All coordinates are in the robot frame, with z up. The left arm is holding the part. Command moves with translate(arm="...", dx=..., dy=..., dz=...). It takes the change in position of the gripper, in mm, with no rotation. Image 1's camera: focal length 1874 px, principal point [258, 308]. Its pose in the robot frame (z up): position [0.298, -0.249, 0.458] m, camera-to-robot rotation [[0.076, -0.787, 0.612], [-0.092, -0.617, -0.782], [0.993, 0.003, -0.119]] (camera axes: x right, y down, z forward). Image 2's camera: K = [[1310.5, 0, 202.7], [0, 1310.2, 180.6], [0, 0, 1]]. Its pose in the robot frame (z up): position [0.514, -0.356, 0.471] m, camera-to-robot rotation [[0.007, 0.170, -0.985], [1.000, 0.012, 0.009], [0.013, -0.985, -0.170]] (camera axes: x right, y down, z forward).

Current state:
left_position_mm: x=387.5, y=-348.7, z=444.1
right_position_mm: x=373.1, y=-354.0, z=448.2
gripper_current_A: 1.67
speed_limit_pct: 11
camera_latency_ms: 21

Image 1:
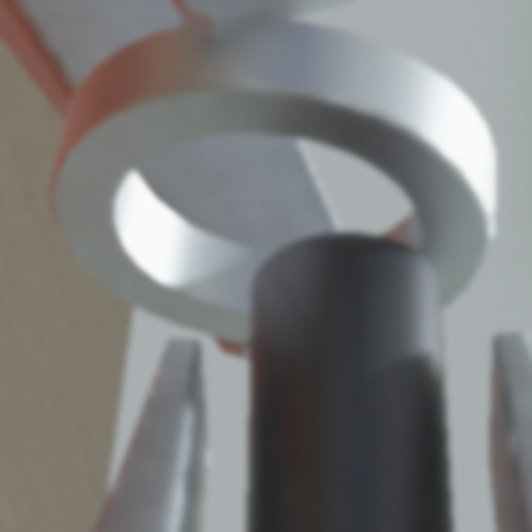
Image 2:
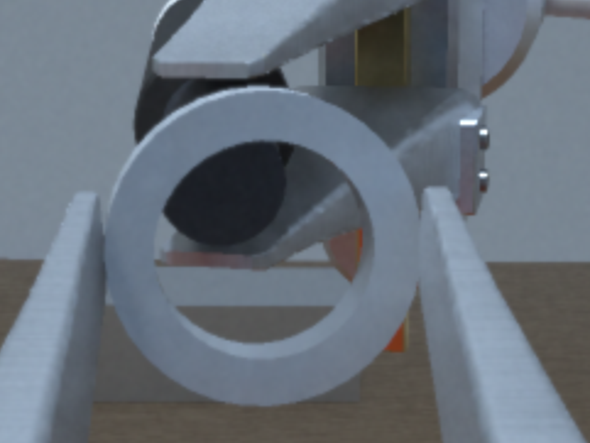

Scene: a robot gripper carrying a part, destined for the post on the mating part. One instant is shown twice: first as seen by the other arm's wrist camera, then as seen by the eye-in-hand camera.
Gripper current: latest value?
1.67 A
